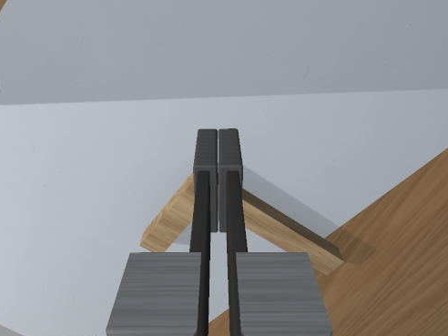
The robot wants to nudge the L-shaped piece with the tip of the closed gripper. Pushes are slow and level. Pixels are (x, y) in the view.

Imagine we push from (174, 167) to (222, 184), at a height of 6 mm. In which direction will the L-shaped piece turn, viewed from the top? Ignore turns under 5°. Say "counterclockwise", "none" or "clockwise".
clockwise
